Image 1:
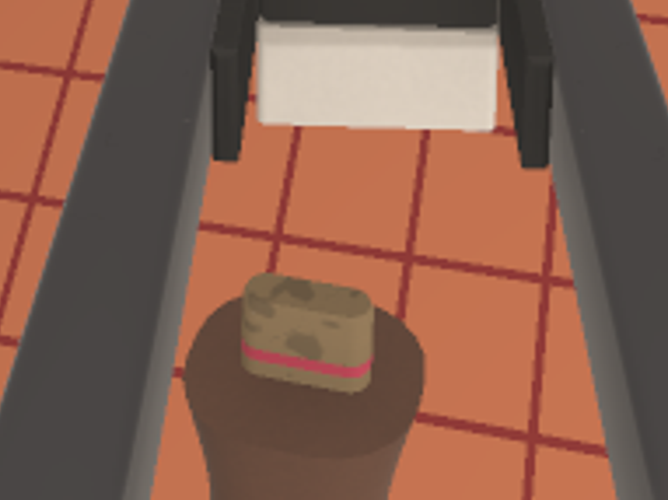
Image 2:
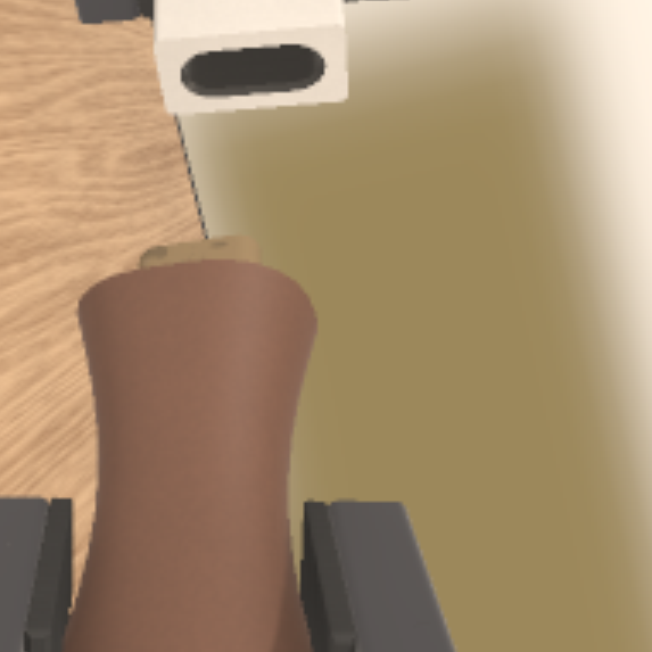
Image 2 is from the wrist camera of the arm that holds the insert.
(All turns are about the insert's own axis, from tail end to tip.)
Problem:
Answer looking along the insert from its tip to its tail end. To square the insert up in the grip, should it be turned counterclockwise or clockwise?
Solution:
Counterclockwise
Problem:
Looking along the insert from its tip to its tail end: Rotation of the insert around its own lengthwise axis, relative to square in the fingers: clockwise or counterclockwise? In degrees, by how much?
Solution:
Clockwise, 18°
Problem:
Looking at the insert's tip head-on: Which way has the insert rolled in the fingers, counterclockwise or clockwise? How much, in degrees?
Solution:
Clockwise, 18°
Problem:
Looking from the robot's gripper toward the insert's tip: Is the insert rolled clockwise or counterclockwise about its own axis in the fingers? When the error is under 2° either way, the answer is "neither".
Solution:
Counterclockwise
